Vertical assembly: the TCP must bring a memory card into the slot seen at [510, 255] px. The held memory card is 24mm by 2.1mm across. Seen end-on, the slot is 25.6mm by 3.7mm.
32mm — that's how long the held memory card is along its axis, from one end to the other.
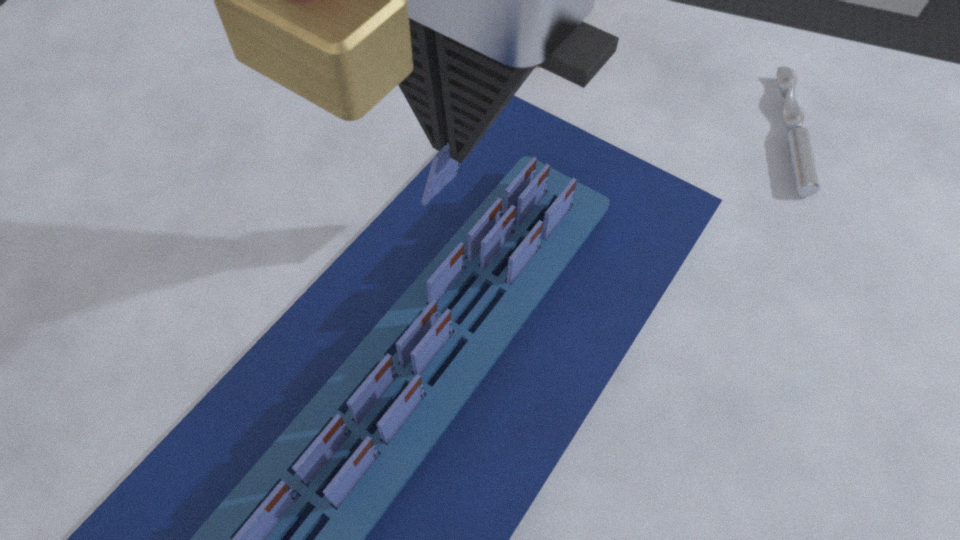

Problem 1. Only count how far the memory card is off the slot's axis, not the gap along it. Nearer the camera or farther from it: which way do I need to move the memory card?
Nearer the camera.
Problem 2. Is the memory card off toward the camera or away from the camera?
away from the camera
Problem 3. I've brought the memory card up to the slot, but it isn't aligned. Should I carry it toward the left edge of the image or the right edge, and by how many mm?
The right edge, 32.5 mm
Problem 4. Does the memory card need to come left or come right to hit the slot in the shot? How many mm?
Right, 32.5 mm
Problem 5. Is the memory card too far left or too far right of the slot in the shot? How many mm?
Left, 32.5 mm
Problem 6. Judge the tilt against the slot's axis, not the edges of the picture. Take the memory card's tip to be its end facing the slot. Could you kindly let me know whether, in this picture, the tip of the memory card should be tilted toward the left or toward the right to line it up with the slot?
The tip should be tilted toward the right.
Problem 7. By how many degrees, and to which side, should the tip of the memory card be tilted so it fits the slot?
13° to the right
